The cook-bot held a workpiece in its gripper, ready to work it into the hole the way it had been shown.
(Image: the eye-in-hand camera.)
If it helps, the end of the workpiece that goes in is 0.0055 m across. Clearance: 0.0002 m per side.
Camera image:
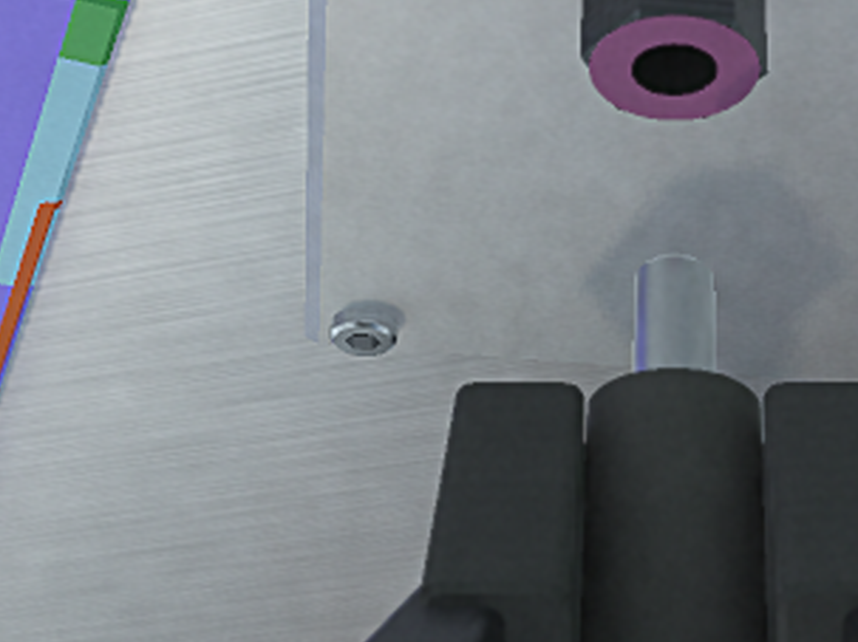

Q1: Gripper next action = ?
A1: Move the workpiece 12.0 mm nearer to the camera. Then guide it straight in.
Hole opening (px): (674, 69)
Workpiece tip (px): (674, 268)
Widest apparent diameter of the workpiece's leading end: 55 px
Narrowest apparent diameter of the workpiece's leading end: 29 px
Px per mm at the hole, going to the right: 14.9
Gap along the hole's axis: 8.2 mm
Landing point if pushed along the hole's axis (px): (674, 171)
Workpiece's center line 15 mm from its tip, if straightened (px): (674, 465)
